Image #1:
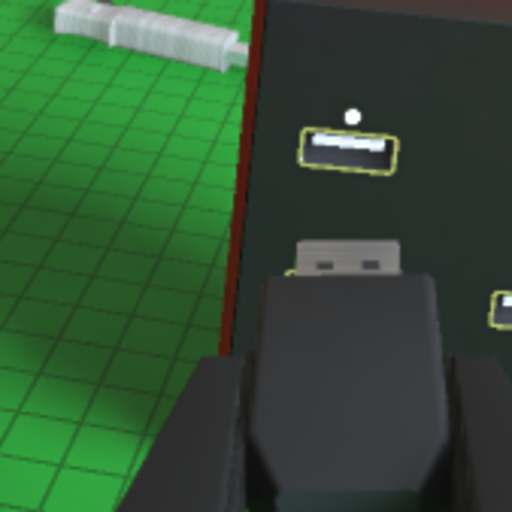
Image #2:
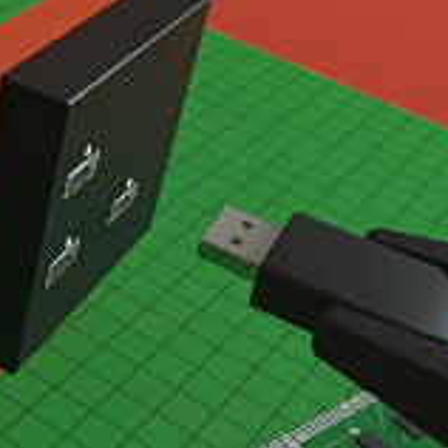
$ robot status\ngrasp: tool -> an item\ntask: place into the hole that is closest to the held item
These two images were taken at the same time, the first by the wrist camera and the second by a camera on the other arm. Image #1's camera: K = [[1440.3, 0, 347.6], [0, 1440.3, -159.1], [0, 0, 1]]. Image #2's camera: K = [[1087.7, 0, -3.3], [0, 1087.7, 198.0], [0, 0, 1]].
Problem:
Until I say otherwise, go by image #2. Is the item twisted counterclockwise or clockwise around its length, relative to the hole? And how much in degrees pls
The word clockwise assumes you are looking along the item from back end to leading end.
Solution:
counterclockwise, 7 deg
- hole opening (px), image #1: (348, 151)
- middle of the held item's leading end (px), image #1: (348, 257)
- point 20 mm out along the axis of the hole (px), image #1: (348, 225)
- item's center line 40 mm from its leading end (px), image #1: (348, 487)
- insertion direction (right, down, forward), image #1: [0.00, -0.25, 0.97]
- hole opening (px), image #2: (81, 173)
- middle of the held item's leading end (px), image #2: (210, 230)
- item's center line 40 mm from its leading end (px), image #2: (425, 322)
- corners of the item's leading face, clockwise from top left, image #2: (225, 203), (220, 222), (195, 256), (200, 238)
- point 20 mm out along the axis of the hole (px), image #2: (175, 214)
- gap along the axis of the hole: 27.2 mm
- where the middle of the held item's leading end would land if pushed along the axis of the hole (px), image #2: (81, 174)
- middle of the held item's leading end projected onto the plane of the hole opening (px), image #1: (348, 152)
